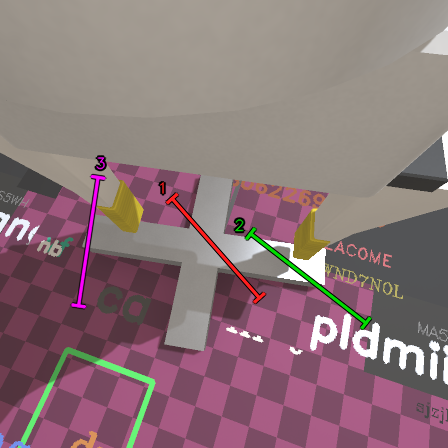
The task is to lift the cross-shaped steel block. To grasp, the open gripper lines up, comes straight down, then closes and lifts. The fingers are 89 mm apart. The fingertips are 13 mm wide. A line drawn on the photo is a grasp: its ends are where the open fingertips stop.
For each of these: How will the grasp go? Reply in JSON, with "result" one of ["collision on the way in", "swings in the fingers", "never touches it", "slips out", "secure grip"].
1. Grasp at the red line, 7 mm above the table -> {"result": "secure grip"}
